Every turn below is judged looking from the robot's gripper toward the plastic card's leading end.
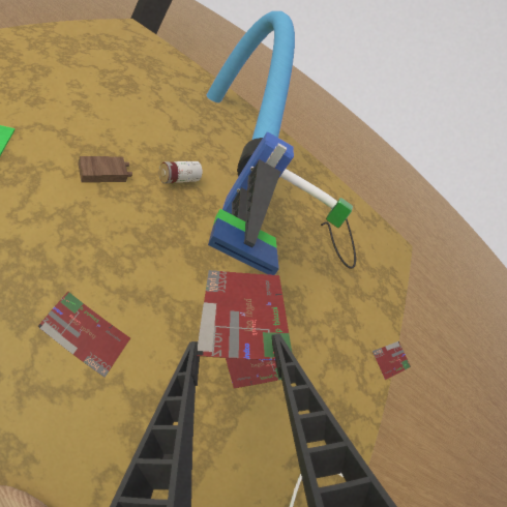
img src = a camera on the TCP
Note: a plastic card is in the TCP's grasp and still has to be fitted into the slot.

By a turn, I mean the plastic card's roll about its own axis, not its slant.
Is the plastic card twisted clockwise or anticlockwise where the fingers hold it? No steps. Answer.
Clockwise
